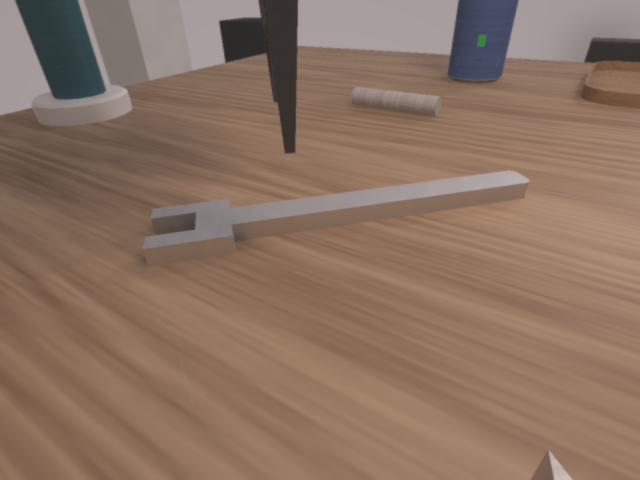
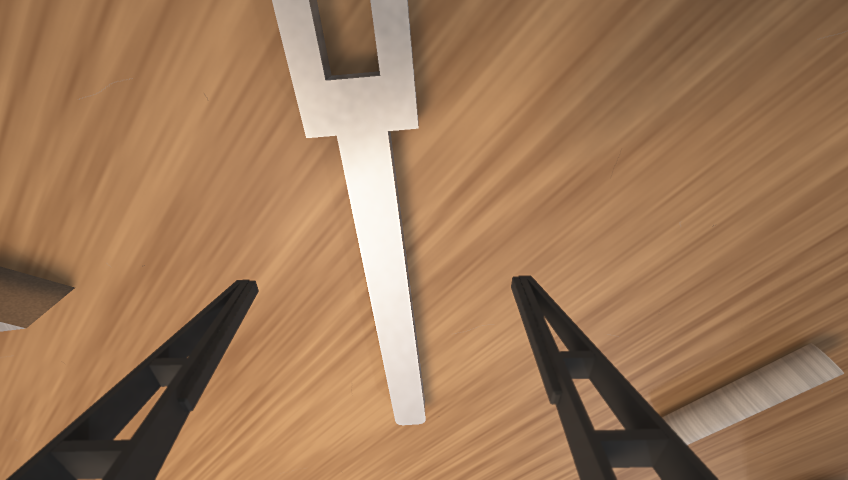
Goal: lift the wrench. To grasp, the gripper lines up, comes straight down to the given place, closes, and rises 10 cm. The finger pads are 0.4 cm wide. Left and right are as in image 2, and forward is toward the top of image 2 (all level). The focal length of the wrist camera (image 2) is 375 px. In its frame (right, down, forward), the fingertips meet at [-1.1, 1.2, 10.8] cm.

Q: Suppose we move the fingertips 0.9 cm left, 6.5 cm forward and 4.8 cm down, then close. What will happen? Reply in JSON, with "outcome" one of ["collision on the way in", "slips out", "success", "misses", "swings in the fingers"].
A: {"outcome": "swings in the fingers"}
